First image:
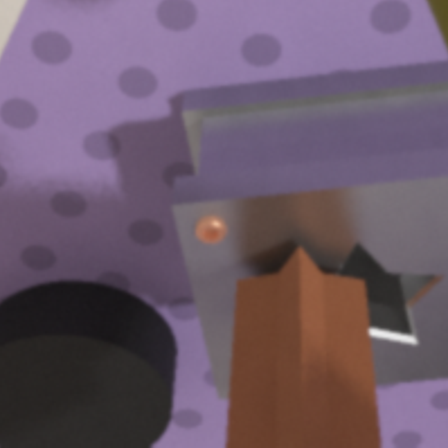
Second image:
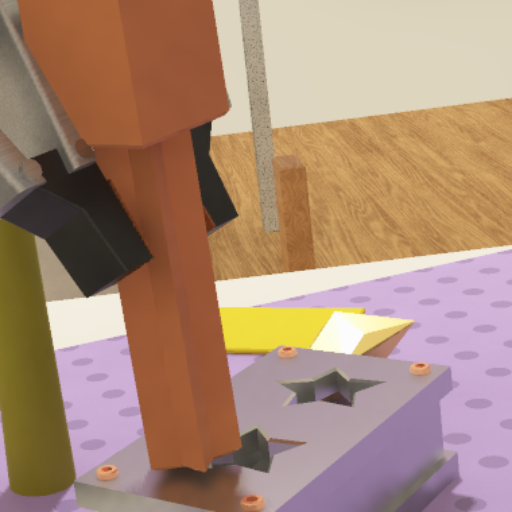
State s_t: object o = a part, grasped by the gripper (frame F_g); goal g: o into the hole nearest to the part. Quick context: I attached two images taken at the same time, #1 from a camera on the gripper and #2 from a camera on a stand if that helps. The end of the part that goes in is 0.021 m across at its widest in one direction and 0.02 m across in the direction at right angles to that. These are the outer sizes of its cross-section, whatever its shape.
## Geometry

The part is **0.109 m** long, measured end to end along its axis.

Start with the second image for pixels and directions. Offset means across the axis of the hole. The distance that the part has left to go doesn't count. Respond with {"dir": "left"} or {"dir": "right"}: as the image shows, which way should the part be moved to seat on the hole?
{"dir": "right"}

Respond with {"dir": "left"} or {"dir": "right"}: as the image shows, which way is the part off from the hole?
{"dir": "left"}

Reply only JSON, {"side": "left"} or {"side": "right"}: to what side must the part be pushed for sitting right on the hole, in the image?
{"side": "right"}

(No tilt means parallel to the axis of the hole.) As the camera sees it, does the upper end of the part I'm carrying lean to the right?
No

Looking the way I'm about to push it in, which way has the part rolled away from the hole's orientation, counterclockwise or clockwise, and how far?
Clockwise, 6°.

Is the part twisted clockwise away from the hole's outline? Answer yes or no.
Yes

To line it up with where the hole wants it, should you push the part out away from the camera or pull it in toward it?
Push out

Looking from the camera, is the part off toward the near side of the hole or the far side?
Near side
